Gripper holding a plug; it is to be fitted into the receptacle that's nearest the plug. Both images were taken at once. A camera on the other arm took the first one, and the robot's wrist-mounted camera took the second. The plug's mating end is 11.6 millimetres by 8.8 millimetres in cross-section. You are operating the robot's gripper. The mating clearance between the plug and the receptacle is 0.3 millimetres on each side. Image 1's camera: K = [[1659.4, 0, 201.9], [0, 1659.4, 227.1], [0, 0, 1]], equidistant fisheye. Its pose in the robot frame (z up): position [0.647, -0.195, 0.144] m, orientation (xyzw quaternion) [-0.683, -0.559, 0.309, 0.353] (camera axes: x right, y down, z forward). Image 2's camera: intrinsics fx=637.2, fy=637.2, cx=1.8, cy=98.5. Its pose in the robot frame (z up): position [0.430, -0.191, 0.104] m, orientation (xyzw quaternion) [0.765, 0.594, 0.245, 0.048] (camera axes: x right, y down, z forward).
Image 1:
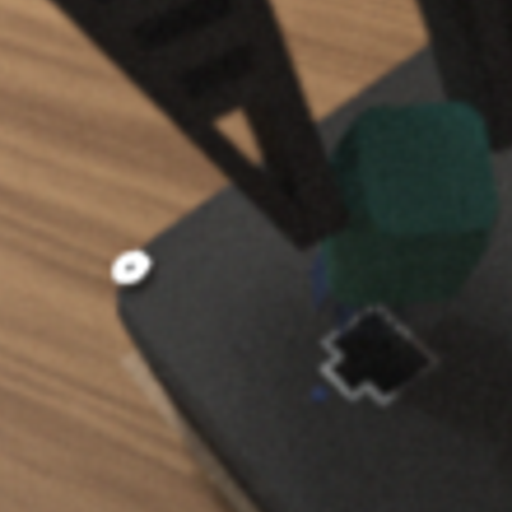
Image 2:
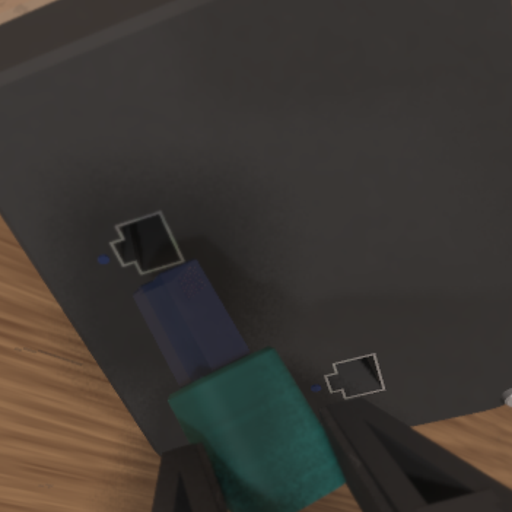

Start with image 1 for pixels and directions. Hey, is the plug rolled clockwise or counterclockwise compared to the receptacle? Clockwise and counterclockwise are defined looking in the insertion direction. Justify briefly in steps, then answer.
Across its tip, its midline runs from [322, 292] to [398, 286]
Matched to the receptacle, that would run from [328, 308] to [391, 270]
So it's rolled about 27° clockwise
=> clockwise

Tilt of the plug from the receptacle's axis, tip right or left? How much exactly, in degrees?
19° left

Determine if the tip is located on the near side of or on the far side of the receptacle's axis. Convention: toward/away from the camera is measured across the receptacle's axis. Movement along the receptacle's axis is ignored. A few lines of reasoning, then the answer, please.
Image 1: tip at [360, 289], receptacle at [379, 352]
Image 2: tip at [165, 277], receptacle at [150, 243]
Let g be the gap along the axis, d the offset away from image 1's camera, and s the offset to the right in image 1
s ≈ 1.0 mm
In image 1 it looks 7.3 mm out along the axis: 0.67 g + 0.74 d = 7.3
In image 2 it looks 5.5 mm out along the axis: 0.73 g - 0.69 d + 0.06 s = 5.5
Solving: g = 9.0 mm, d = 1.7 mm
=> far side

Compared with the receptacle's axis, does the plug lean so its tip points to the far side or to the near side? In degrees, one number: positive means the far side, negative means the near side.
30
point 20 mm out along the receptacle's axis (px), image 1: [326, 238]
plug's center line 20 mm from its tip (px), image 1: [398, 219]
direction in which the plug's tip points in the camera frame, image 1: [-0.11, 0.39, 0.92]
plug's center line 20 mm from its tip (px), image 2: [236, 405]
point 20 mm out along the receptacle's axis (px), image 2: [173, 344]
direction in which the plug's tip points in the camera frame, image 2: [-0.39, -0.79, 0.48]
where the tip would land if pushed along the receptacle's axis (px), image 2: [155, 236]
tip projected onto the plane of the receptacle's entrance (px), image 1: [383, 339]
